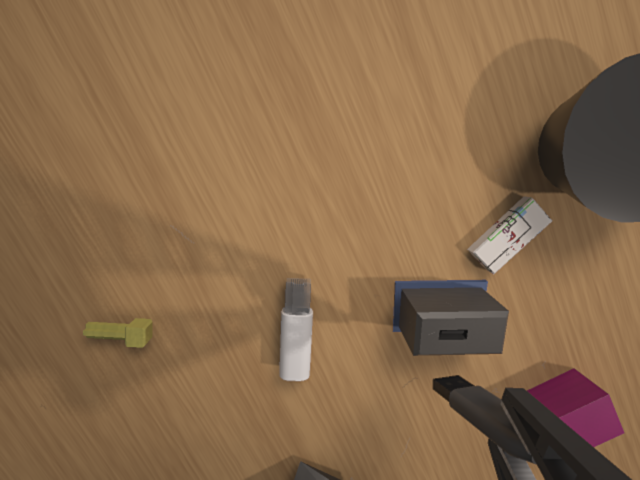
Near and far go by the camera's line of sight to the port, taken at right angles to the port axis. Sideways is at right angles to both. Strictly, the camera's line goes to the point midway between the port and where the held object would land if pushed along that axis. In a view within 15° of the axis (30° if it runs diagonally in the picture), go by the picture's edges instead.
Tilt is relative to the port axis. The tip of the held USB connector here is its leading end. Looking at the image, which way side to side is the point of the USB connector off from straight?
Left
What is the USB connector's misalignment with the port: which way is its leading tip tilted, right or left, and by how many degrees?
Left, 18 degrees
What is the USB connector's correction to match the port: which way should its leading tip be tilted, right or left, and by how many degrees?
Right, 18 degrees
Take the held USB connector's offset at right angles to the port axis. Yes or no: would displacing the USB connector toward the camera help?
Yes
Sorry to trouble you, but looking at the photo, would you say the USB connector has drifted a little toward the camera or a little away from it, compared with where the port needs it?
away
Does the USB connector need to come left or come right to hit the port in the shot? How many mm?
Right, 13 mm
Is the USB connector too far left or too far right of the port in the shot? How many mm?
Left, 13 mm
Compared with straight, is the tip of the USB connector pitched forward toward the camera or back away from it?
The tip is pitched back away from the camera.
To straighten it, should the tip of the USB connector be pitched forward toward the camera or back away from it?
The tip should be pitched forward toward the camera.
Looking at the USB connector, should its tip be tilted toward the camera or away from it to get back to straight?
toward
